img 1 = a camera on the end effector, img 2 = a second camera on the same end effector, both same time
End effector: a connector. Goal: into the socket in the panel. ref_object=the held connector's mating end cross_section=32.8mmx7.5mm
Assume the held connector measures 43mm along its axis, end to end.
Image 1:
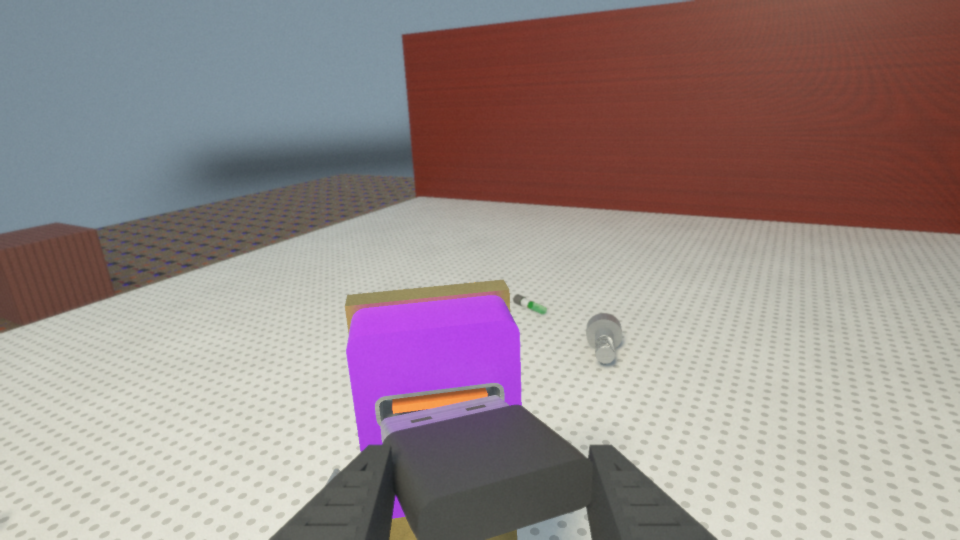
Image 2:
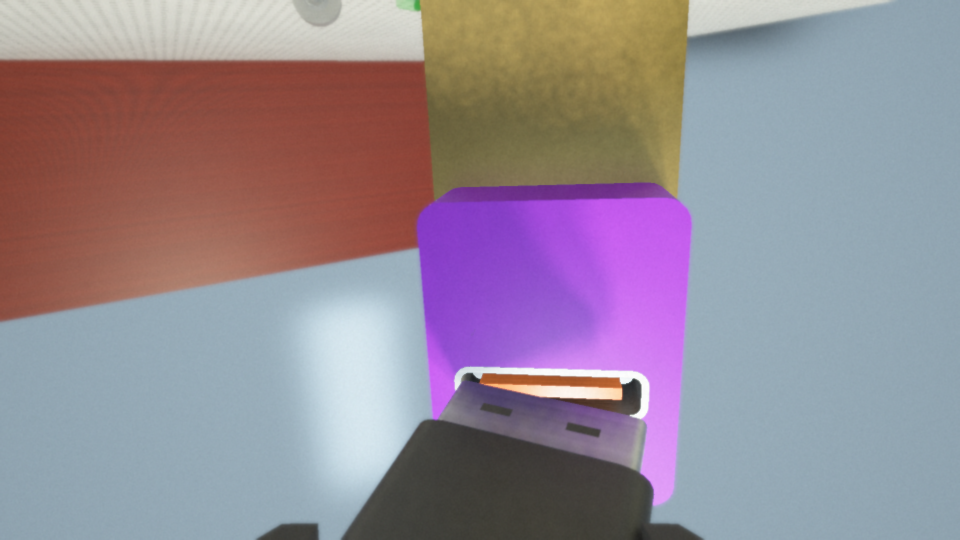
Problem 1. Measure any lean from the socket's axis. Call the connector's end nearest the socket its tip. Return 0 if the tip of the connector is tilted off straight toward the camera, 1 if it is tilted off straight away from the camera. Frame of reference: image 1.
1
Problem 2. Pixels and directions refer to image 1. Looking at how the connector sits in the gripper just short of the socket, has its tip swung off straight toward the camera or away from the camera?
Its tip has swung 9.7° away from the camera.
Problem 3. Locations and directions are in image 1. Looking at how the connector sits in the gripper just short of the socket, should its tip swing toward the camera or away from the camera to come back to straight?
Its tip should swing 9.7° toward the camera.
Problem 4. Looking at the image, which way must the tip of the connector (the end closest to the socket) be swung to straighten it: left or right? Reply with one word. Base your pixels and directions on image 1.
right
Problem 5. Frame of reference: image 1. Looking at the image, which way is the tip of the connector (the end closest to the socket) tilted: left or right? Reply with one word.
left
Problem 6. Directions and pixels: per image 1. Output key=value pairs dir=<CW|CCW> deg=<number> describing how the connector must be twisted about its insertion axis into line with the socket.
dir=CCW deg=2.2
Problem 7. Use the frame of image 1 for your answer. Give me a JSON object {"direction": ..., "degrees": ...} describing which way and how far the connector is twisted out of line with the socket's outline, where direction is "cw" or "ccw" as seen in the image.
{"direction": "cw", "degrees": 2.2}
